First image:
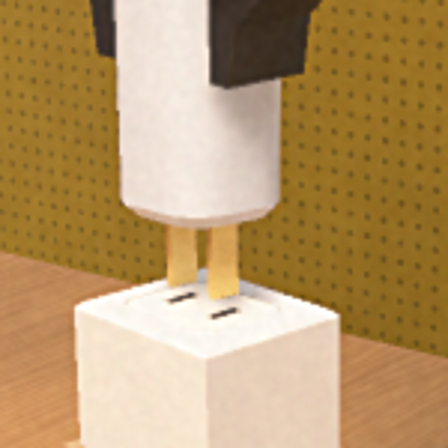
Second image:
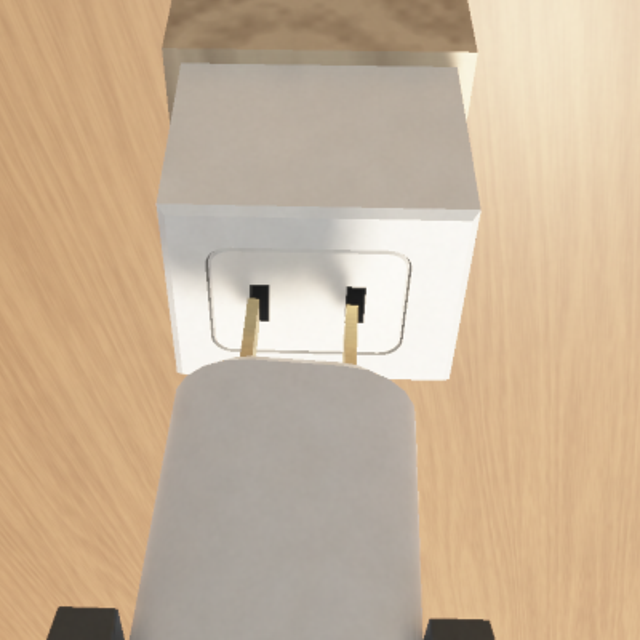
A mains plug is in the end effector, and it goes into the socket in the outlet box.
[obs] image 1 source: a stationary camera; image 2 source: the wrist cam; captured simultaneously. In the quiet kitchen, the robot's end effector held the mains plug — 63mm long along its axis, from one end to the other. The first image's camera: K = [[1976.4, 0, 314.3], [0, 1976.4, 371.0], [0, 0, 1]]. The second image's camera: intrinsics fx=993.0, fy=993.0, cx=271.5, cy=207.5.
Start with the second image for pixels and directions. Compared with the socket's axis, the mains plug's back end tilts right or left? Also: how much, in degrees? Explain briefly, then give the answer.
Leading end at [301, 316]
30 mm back along its center line: [286, 523]
If it were straight, that would be at [297, 528]
The difference has a component of 11.5 px left
At about 9.21 px/mm, that's 11.5 / 9.21 = 1.2 mm
Its back end leans asin(1.2 / 30) = 2° that way, so its leading end points right
So: 2° left
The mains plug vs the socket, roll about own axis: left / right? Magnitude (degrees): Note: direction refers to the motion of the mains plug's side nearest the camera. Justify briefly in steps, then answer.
Across its leading end, its midline runs from [247, 312] to [356, 320]
Matched to the socket, that would run from [247, 313] to [356, 319]
So it's rolled about 1° right
So: 1° right
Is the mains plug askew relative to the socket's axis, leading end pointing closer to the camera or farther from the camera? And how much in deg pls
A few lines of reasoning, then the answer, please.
If it were straight, the mains plug would be seen about 50° from end-on
It's seen about 48° from end-on
Its back end leans 50 - 48 = 2° closer to the camera, so its leading end points farther from the camera
So: 2° farther
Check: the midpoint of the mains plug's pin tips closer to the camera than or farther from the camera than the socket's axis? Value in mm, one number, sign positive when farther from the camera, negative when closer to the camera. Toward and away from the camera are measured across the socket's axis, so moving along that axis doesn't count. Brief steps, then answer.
The second image: leading end at [301, 316], socket at [307, 304]
The first image: leading end at [202, 291], socket at [202, 305]
Let g be the gap along the axis, d the offset away from the second image's camera, and s the offset to the right in the second image
s ≈ -0.7 mm
In the second image it looks 1.6 mm out along the axis: 0.76 g + 0.65 d = 1.6
In the first image it looks 2.8 mm out along the axis: 0.95 g - 0.21 d - 0.25 s = 2.8
Solving: g = 2.6 mm, d = -0.6 mm
So: -0.6
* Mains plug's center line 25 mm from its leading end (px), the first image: [200, 165]
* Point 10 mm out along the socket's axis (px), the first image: [201, 257]
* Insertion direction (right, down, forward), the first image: [0.00, 0.93, 0.36]
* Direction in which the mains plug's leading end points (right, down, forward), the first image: [0.00, 0.95, 0.31]
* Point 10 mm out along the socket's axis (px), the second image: [306, 365]
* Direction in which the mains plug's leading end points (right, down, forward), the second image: [0.08, -0.66, 0.74]
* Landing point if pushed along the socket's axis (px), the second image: [302, 300]
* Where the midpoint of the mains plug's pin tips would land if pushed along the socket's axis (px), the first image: [202, 304]
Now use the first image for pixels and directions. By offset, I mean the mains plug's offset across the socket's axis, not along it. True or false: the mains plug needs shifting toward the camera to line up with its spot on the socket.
True
